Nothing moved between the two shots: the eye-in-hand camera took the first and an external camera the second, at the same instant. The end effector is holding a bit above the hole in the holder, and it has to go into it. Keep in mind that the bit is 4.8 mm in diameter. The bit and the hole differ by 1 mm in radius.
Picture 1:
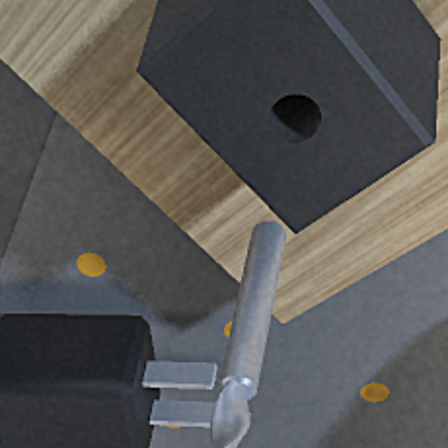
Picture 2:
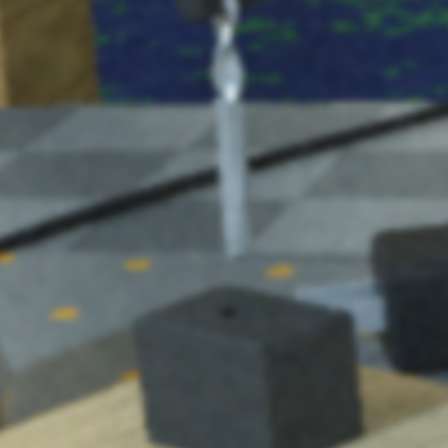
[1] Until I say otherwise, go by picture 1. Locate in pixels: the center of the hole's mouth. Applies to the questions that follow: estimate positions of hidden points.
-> [294, 119]
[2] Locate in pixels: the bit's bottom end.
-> [269, 232]
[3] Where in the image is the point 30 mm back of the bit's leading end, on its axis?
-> [234, 402]
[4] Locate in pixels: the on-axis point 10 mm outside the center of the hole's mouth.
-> [286, 169]
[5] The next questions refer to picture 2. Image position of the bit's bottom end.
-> [239, 253]
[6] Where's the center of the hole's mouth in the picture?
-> [235, 311]
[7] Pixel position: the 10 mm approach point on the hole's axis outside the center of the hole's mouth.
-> [230, 257]
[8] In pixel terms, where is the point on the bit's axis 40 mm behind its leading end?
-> [224, 34]
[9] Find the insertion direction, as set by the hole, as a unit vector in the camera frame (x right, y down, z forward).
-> [0.06, 0.96, 0.28]
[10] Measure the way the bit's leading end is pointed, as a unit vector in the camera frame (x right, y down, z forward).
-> [0.04, 0.97, 0.26]
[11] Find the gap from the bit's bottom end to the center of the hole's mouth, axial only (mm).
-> 6.8 mm
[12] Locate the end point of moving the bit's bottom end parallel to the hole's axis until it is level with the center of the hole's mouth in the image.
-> [243, 290]
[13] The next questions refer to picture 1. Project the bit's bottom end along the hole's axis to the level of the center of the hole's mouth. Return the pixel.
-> [274, 200]
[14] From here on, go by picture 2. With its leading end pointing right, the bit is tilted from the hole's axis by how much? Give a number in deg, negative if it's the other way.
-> -1.5
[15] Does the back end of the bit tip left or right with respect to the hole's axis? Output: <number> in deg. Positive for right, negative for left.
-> 1.5
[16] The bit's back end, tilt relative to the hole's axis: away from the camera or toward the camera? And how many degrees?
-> away, 1.4°
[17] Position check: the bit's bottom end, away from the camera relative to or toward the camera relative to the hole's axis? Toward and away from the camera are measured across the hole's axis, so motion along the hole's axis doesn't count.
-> away
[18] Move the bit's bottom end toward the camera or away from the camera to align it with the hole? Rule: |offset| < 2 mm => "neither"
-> toward
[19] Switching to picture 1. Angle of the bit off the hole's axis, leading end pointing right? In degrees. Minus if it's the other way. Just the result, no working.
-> 1.4
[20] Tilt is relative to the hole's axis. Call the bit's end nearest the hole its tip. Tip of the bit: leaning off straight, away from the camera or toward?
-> Toward
